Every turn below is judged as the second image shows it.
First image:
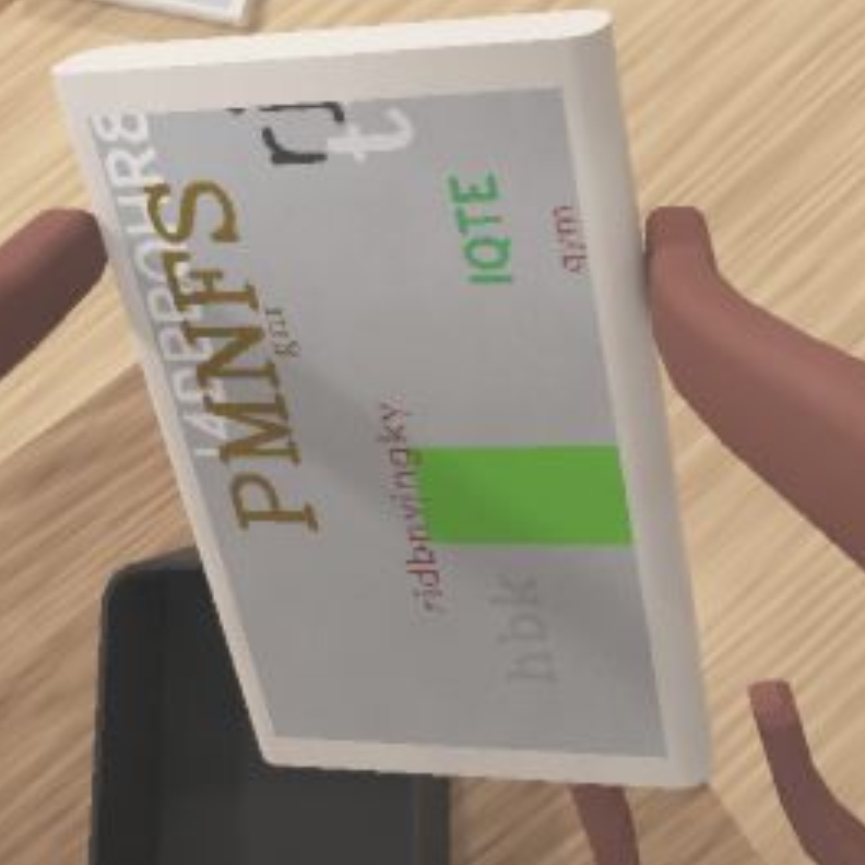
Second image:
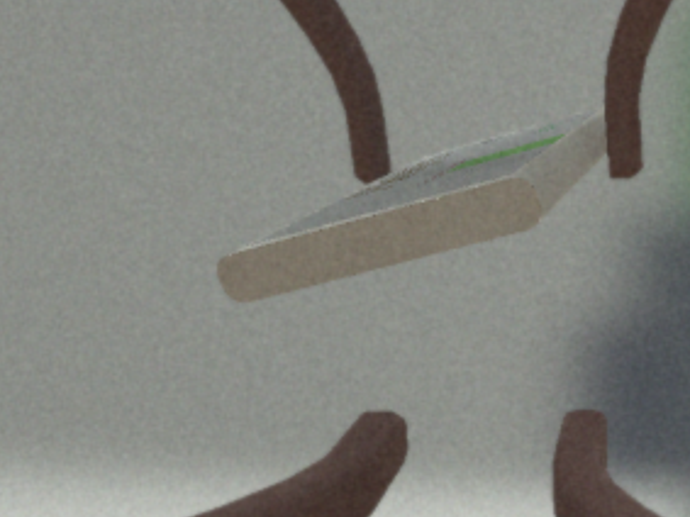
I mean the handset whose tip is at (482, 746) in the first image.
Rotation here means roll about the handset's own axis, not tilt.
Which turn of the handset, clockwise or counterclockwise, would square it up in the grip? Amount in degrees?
Clockwise, 12 degrees
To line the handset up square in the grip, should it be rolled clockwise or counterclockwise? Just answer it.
Clockwise
